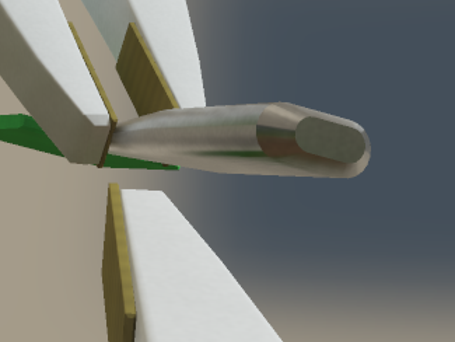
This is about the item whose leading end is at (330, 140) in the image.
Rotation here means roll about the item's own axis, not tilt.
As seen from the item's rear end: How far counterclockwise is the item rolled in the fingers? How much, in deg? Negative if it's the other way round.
15
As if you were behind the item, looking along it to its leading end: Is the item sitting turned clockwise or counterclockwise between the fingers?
counterclockwise
